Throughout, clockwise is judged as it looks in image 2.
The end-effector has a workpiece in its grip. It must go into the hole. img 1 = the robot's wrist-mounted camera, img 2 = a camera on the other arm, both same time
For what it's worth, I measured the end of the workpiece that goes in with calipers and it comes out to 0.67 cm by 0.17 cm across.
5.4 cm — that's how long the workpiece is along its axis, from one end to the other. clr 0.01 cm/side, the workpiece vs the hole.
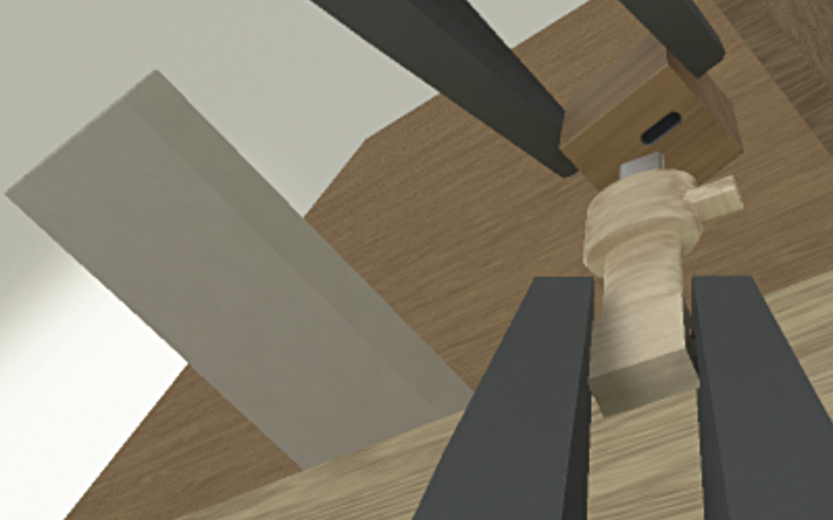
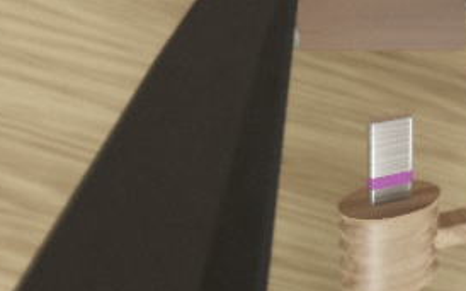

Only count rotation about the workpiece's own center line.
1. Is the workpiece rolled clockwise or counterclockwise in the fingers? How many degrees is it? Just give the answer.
clockwise, 21°
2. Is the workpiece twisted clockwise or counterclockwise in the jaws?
clockwise
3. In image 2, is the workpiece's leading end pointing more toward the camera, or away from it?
toward
